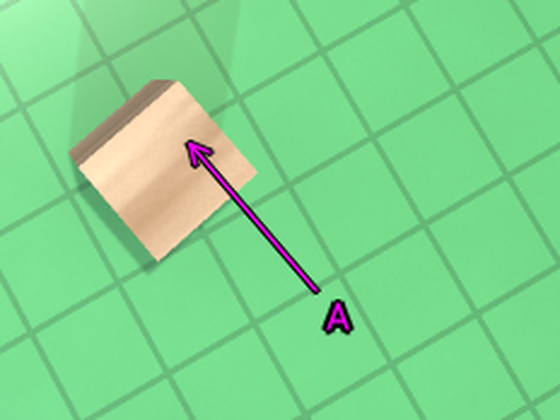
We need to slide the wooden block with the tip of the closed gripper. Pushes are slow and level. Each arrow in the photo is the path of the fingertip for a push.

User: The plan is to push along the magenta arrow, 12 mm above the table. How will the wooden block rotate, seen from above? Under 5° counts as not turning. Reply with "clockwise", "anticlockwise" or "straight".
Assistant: anticlockwise
